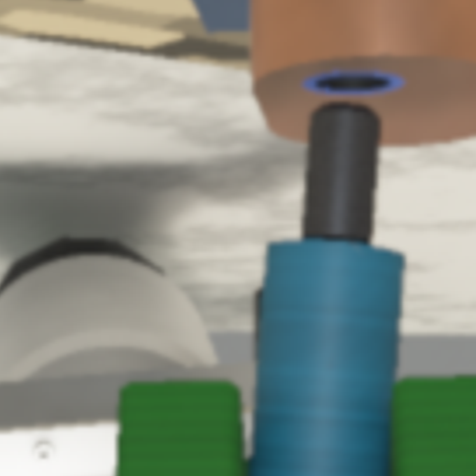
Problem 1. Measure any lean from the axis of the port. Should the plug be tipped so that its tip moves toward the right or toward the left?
Its tip should move toward the left.

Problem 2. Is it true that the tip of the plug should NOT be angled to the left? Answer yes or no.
no

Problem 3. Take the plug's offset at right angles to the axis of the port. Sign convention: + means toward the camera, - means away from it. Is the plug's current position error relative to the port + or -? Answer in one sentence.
The error is +.

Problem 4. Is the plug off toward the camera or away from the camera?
toward the camera

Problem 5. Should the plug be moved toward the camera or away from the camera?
away from the camera
